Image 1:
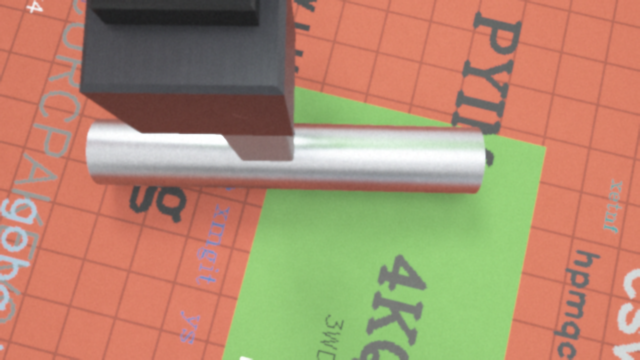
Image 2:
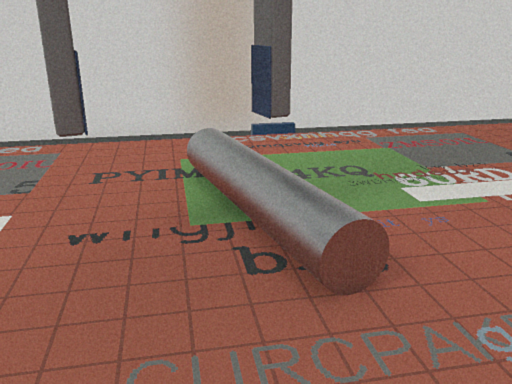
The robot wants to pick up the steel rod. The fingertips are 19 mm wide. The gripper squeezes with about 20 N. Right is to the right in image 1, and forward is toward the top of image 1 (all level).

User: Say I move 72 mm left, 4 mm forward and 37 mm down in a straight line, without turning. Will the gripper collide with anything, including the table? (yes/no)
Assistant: yes
